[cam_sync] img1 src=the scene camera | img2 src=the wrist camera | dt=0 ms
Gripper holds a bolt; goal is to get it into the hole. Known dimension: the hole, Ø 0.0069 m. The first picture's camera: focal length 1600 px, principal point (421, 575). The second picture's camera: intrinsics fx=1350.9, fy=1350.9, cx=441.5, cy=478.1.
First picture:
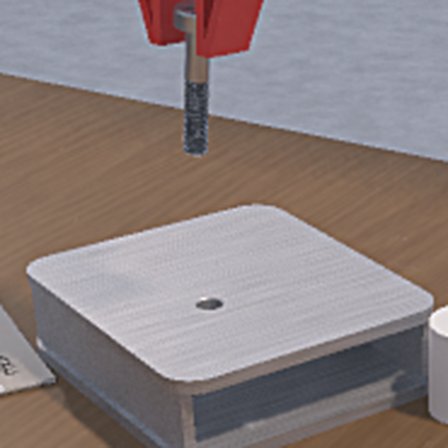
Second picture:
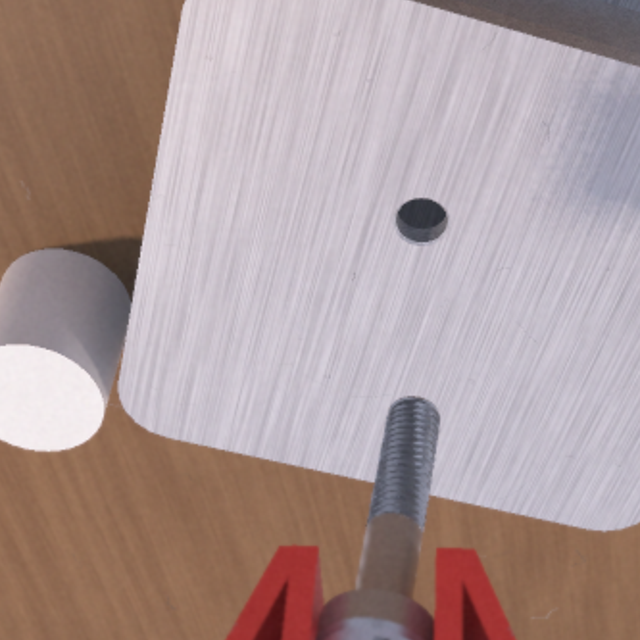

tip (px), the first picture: (195, 151)
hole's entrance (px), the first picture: (209, 303)
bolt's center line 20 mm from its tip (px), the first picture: (197, 67)
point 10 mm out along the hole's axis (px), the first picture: (206, 266)
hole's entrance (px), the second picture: (421, 222)
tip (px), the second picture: (414, 414)
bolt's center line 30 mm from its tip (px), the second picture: (377, 629)
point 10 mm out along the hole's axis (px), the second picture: (420, 266)
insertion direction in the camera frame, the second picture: [0.01, -0.70, 0.72]
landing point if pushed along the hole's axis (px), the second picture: (421, 215)
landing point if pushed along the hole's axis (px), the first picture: (206, 304)
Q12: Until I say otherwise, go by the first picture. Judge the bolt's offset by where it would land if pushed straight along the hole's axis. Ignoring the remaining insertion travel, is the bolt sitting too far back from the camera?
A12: No.
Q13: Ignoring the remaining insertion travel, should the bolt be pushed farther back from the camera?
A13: Yes.
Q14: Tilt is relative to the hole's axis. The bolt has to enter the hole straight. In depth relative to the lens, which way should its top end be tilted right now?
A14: Away from the lens
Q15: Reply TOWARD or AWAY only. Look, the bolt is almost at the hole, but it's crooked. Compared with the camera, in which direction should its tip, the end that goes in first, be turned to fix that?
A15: TOWARD
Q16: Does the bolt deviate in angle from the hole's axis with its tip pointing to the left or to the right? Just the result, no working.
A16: left
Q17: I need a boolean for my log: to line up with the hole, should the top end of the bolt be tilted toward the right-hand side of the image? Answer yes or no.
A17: no
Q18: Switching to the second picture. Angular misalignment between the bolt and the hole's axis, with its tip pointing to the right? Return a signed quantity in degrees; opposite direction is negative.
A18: +5
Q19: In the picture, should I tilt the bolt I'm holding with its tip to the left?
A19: Yes
